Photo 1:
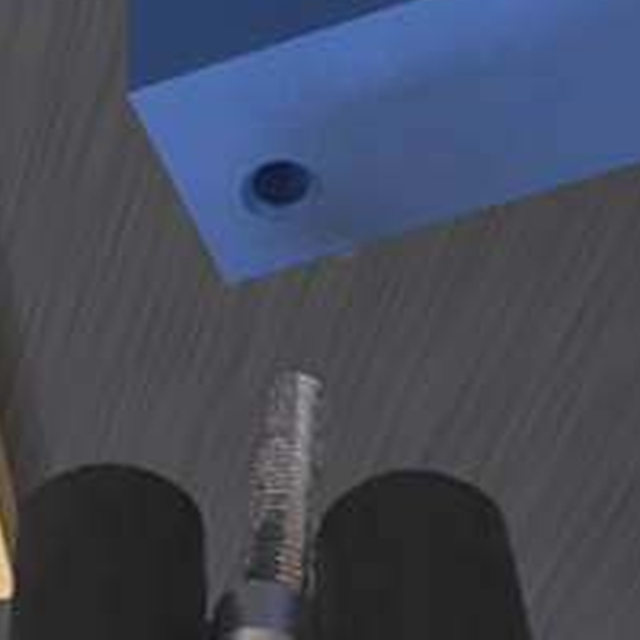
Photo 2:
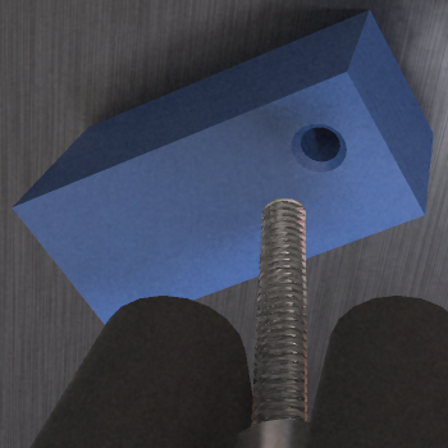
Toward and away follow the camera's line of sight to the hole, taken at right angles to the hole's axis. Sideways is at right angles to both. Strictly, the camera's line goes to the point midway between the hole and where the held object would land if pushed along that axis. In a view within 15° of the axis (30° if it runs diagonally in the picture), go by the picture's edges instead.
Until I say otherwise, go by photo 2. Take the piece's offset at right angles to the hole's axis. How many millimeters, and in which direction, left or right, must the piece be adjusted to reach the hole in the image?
1.3 mm, right

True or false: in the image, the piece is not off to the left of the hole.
False

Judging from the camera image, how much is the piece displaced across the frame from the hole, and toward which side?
1.3 mm toward the left

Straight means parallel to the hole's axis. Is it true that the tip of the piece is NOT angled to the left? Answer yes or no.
no

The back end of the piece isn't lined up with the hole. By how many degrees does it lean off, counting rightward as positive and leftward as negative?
+15°

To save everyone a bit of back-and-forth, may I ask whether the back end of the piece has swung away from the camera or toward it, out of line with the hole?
Away

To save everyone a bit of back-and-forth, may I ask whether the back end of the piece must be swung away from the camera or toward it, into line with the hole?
Toward

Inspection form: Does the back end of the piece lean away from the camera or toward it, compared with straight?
The back end leans 11° away from the camera.

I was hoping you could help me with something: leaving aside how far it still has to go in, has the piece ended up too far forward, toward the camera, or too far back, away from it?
forward
